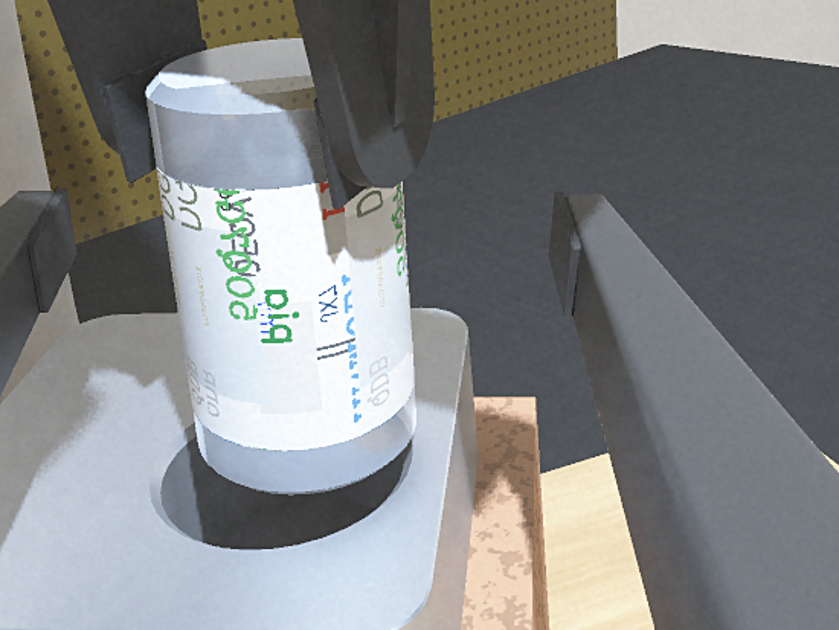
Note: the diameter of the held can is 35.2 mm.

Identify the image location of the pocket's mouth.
(281, 459)
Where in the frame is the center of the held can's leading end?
(308, 432)
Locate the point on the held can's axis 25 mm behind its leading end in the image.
(294, 294)
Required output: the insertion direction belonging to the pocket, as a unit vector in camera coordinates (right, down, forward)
[0.10, 0.94, 0.33]
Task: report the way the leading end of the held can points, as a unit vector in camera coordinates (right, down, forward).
[0.06, 0.94, 0.35]
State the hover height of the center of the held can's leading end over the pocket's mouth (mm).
2.8
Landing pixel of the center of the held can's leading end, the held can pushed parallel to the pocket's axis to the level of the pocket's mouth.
(311, 447)
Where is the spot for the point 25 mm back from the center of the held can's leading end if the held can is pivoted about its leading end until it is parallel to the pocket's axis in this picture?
(288, 294)
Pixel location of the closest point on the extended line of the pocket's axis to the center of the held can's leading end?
(279, 444)
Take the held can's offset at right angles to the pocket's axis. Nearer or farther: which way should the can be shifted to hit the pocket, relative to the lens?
Nearer
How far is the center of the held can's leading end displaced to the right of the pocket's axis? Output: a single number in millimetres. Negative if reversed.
4.9
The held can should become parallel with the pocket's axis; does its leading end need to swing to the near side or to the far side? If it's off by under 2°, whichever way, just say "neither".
neither
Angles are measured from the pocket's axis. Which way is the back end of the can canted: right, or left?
It's canted right.
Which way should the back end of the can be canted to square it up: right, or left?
It should be canted left.
